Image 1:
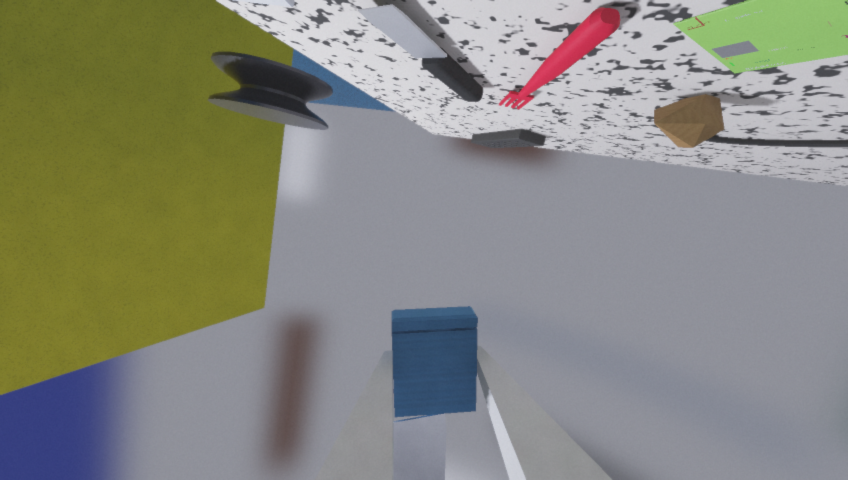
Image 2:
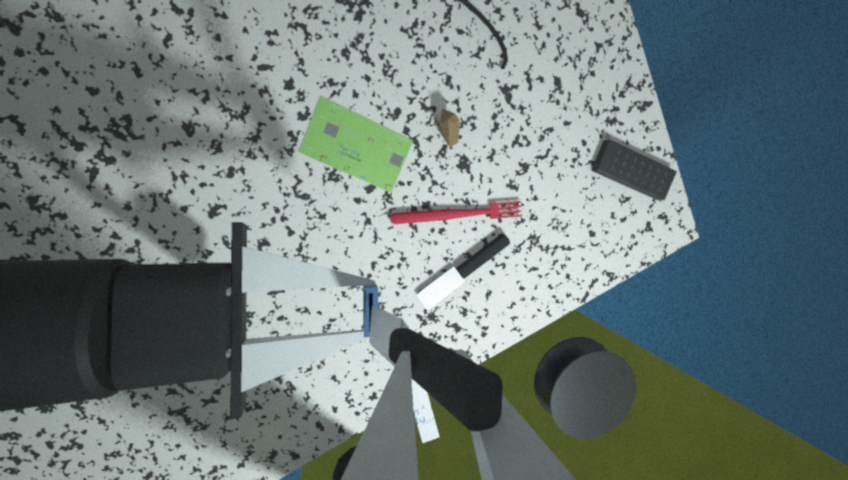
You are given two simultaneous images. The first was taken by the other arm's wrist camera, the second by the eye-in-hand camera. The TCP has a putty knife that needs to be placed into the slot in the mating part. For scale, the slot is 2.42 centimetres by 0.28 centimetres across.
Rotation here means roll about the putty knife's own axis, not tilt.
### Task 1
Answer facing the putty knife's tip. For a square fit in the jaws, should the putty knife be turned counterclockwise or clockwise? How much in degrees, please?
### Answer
Clockwise, 6°
